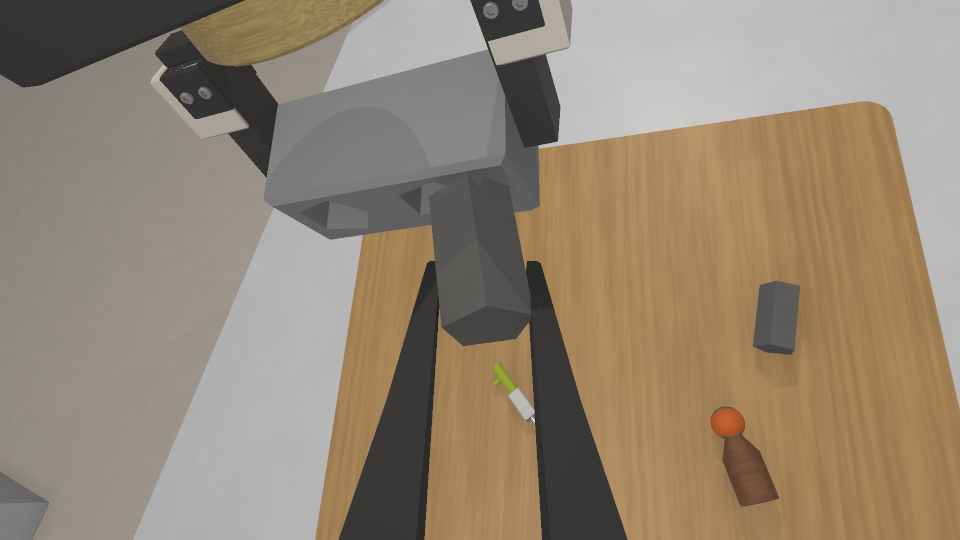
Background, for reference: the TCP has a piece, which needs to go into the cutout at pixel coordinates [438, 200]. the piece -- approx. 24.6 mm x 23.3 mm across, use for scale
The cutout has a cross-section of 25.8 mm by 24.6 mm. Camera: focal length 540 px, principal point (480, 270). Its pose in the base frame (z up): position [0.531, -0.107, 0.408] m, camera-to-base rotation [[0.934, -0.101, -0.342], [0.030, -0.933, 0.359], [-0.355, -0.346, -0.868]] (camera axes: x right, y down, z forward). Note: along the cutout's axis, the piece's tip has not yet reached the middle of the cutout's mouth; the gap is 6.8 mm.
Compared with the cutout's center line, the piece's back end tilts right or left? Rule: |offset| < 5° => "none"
right

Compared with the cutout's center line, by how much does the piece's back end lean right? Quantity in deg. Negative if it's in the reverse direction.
7

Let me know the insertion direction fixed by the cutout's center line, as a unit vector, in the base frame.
[0.00, 1.00, 0.05]

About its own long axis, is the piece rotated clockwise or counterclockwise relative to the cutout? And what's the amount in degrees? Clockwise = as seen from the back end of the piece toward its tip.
1° clockwise

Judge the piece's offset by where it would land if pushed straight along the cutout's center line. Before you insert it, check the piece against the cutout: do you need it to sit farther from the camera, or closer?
Farther

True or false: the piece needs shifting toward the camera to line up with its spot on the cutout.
False

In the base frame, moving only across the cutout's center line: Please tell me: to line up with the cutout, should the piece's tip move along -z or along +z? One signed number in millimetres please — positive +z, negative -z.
-10.2

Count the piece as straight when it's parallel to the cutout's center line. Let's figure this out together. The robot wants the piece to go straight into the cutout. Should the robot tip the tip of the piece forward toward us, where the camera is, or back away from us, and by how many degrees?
Forward toward us, 13 degrees.

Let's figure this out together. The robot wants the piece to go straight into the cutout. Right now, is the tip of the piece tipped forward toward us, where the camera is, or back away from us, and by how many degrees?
Back away from us, 13 degrees.

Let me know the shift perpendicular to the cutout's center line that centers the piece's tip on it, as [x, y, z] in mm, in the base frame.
[-15.8, 0.5, -10.2]
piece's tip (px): (469, 199)
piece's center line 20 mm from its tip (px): (477, 253)
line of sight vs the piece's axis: 52°
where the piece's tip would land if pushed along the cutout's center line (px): (470, 179)
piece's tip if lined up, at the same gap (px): (437, 219)
